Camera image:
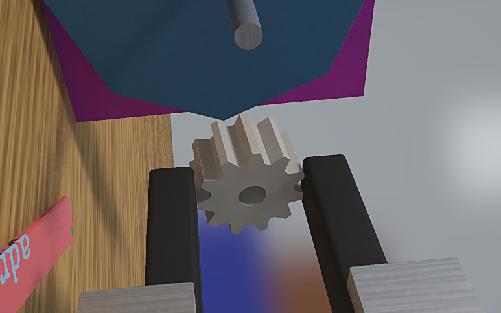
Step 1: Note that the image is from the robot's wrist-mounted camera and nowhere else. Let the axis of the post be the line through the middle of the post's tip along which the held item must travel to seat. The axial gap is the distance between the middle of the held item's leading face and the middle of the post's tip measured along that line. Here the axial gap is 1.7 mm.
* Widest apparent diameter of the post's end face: 29 px
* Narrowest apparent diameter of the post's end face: 26 px

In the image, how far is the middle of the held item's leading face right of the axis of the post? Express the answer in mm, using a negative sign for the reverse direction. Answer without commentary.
-8

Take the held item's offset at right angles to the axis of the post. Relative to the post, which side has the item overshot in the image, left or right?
Left
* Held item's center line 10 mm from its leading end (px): x=247, y=178
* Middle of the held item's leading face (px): x=240, y=155

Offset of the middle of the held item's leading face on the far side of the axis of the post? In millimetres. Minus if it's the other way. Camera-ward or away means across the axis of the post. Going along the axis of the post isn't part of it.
+34

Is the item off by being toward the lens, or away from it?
Away from the lens, 34 mm.
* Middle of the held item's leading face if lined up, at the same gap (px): x=249, y=39
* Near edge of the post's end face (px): x=246, y=23
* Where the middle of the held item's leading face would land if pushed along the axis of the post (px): x=239, y=151

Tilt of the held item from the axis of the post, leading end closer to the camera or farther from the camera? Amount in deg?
4.0° closer

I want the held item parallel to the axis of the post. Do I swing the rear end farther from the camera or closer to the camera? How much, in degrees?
4.0° closer
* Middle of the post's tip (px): x=248, y=36

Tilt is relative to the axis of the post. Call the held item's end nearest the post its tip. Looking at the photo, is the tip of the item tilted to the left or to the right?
To the left.
